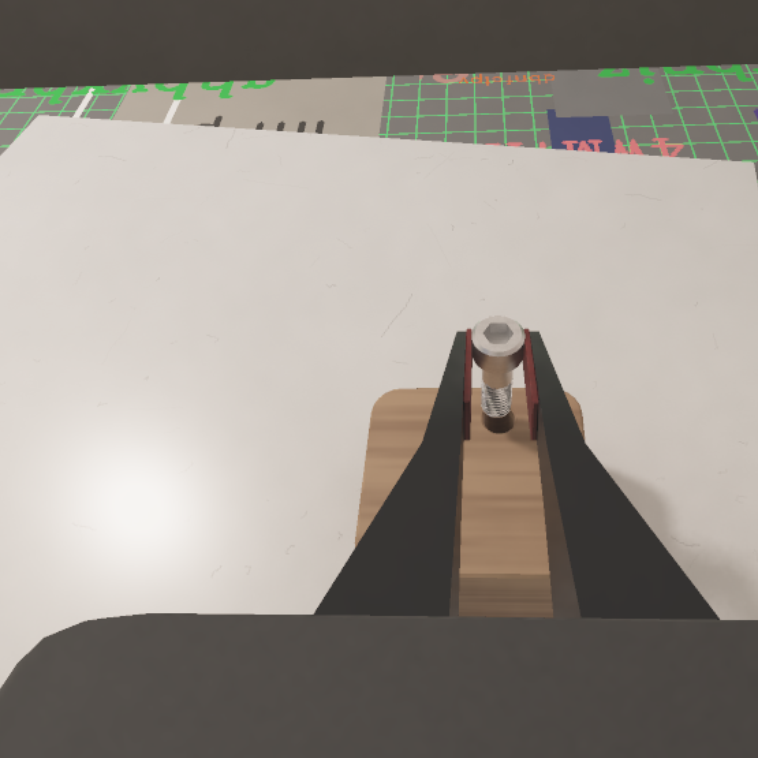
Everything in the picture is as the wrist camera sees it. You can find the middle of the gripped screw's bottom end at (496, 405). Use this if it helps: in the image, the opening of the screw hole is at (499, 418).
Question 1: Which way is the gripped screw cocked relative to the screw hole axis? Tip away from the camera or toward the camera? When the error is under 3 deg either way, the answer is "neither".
neither

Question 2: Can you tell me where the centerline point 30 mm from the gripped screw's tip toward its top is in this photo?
(498, 333)

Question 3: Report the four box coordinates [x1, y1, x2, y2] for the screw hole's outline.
[483, 404, 515, 432]

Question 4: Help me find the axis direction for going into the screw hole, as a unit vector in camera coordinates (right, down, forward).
[0.04, 0.65, 0.76]

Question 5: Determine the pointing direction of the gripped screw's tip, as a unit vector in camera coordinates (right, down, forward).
[0.02, 0.67, 0.74]

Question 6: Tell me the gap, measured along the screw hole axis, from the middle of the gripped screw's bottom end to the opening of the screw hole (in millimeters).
7.1 mm

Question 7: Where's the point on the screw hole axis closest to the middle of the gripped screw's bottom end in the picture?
(499, 404)

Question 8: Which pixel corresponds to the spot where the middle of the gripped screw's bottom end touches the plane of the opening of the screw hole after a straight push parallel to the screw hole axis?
(496, 419)
